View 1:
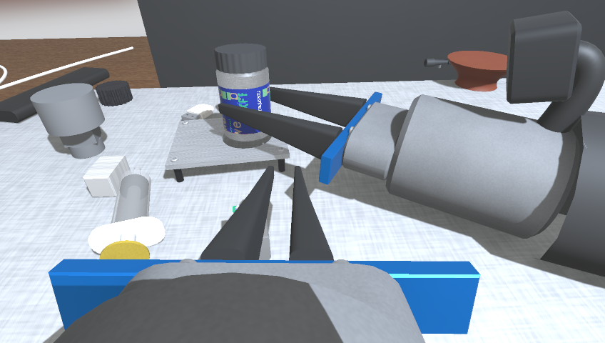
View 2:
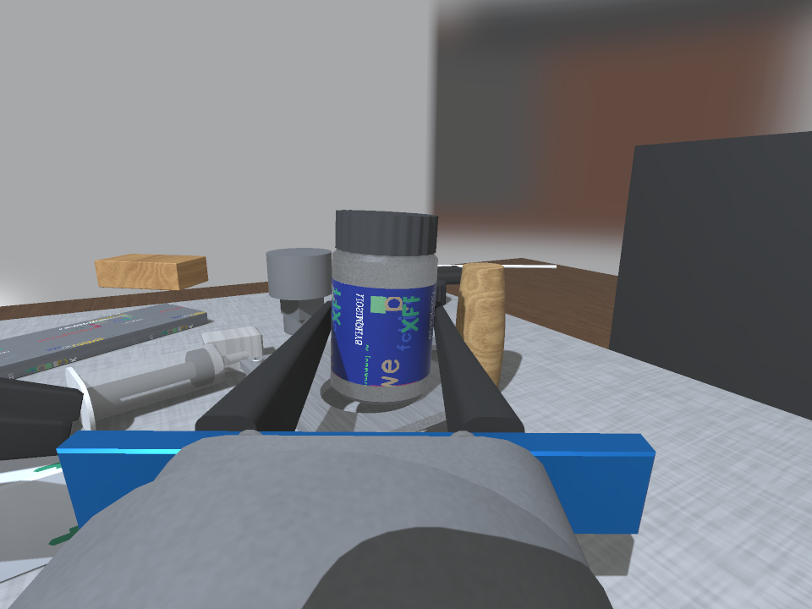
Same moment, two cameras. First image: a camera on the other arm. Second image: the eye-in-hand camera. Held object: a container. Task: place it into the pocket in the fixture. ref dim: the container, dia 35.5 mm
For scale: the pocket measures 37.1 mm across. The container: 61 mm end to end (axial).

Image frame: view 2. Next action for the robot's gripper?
Tilt the container's top 2.8° to the left, pivoting on its leading end. Shift the container 0.3 cm to the left. Then push it straight in.
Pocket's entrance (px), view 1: (247, 135)
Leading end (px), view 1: (248, 132)
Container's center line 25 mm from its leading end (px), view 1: (245, 101)
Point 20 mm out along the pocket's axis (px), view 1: (244, 111)
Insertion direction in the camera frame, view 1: [0.01, 0.82, 0.57]
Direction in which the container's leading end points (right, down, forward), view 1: [0.01, 0.85, 0.53]
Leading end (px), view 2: (379, 385)
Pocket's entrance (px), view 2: (372, 388)
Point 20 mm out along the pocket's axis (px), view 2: (371, 335)
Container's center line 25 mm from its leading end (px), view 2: (382, 318)
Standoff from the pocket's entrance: 0.1 cm
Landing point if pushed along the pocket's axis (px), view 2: (379, 387)
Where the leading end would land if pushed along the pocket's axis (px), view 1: (248, 133)
